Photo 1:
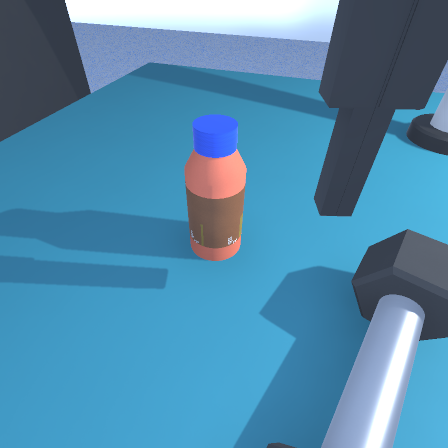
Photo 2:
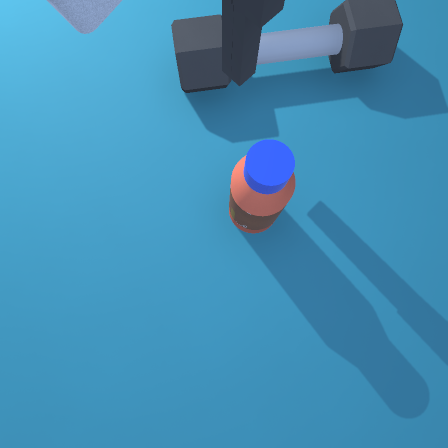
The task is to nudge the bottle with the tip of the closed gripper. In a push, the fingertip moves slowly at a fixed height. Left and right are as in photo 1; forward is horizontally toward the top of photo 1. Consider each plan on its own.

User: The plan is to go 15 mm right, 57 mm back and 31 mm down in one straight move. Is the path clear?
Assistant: Yes.

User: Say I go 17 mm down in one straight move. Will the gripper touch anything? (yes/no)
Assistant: no
